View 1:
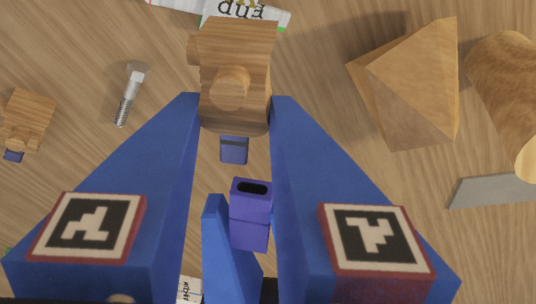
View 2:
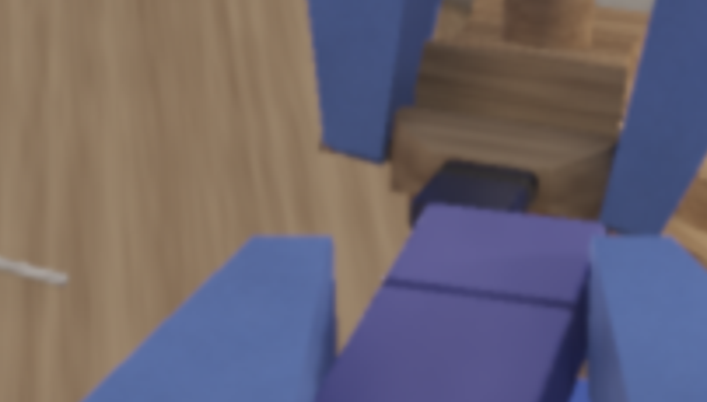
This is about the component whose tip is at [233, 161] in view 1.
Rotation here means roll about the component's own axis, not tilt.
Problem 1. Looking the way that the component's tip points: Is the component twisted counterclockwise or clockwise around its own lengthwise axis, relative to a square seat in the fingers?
clockwise

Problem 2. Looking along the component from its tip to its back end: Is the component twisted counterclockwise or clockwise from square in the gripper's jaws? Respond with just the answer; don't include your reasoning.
counterclockwise
